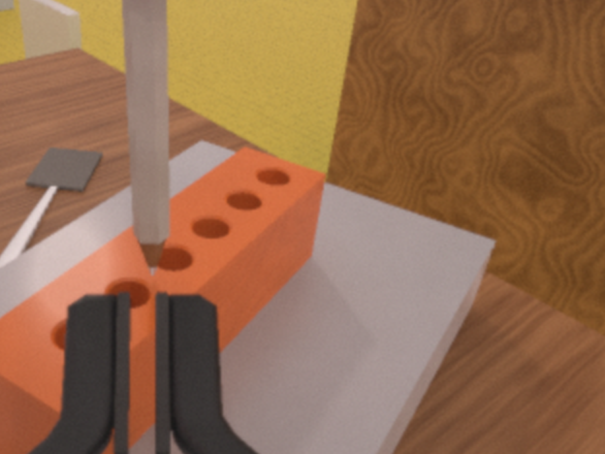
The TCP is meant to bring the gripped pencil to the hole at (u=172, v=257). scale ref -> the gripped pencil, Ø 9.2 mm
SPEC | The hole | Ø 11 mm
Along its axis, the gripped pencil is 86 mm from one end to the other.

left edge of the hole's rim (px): (152, 256)
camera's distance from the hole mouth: 17.8 cm
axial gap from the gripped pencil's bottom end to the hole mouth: 1 mm
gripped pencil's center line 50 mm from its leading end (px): (146, 86)
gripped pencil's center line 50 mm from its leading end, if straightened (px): (152, 89)
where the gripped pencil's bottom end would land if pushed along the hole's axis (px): (153, 278)

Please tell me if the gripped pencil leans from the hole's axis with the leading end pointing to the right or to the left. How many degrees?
right, 1 degree

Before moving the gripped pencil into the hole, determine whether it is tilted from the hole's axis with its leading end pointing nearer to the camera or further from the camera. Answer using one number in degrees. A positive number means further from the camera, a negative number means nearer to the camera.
-3
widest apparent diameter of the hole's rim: 40 px
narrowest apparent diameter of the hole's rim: 24 px
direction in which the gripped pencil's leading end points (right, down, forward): [0.00, 0.84, 0.55]
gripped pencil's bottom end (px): (153, 274)
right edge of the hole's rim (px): (193, 257)

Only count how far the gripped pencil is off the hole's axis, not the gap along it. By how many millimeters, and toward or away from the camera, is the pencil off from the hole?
10 mm toward the camera.

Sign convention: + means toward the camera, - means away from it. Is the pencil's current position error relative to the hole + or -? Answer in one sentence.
The error is +.
